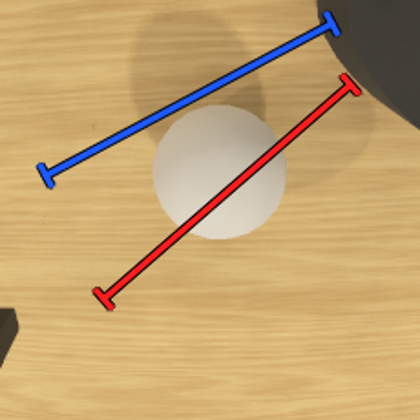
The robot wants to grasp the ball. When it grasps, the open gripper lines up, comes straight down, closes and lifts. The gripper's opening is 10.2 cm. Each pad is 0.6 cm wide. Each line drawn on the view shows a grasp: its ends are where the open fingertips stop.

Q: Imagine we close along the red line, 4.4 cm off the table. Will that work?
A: No
